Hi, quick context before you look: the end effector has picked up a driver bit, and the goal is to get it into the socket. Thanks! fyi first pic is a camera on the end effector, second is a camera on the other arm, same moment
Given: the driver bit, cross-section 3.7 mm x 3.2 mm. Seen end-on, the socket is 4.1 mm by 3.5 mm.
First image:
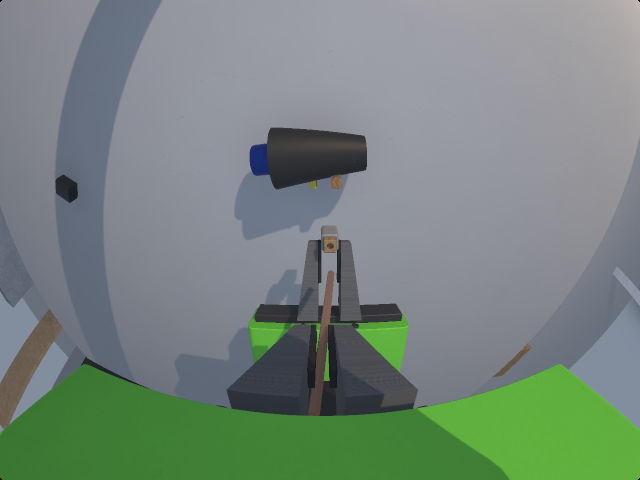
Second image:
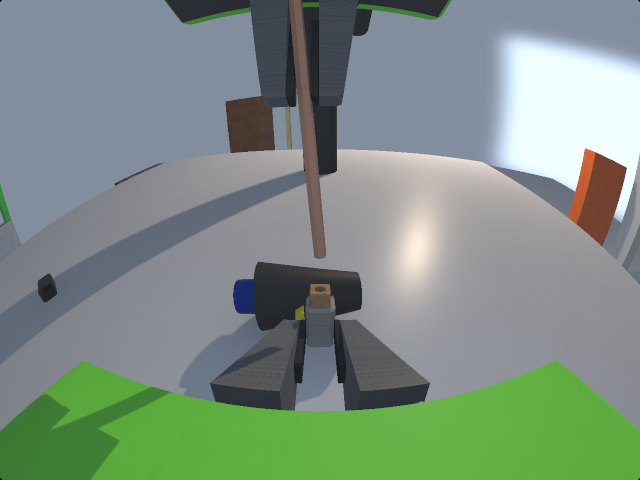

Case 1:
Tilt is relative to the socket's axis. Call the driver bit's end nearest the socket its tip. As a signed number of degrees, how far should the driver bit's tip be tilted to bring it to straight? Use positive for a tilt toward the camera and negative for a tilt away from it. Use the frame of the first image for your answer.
-3°
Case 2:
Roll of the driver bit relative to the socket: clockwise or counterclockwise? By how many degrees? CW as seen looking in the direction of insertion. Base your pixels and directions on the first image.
Unclear from this view: probably between 38° clockwise and 1° counterclockwise. A closer look or another angle would help.
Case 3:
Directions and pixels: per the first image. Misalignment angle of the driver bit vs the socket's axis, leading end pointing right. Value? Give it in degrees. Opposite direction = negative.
5
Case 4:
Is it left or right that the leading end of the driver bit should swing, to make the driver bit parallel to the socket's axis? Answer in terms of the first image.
Left
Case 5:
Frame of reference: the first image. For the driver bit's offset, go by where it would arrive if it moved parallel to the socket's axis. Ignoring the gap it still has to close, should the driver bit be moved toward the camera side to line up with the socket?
Yes
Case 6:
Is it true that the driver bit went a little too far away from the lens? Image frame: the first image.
Yes
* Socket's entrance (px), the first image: (330, 246)
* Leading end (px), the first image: (331, 272)
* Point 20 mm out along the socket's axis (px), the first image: (331, 262)
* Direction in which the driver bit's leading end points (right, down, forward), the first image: [0.10, -0.41, 0.91]
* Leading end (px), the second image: (320, 256)
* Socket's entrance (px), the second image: (319, 288)
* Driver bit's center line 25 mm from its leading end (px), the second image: (311, 171)
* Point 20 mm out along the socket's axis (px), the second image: (319, 234)
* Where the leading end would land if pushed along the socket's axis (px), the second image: (320, 301)
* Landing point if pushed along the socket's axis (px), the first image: (330, 260)
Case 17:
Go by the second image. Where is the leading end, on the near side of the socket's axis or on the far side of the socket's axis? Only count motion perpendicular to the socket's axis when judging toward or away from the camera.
Near side
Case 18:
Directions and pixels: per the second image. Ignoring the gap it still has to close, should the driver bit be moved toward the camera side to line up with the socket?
No
